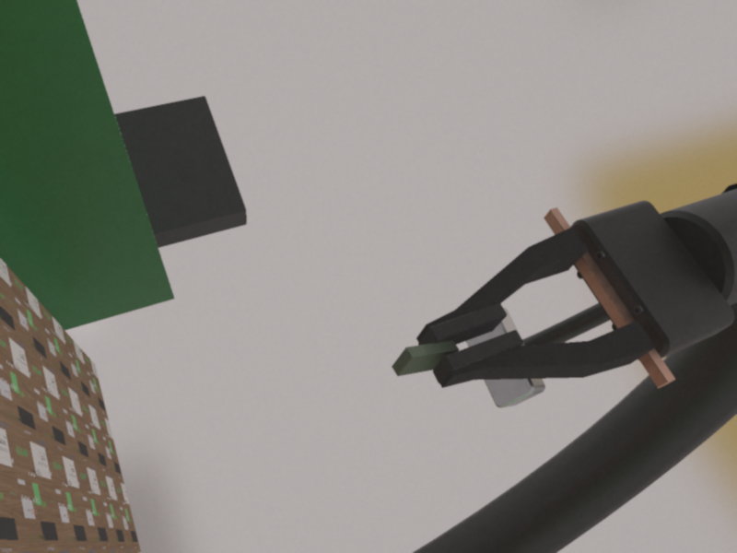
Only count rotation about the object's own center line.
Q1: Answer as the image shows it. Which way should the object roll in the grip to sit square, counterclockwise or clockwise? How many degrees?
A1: Clockwise, 10°
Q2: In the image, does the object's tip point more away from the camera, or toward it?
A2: Toward
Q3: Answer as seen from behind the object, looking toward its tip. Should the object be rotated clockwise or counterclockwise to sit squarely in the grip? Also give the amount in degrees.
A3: Counterclockwise, 10°
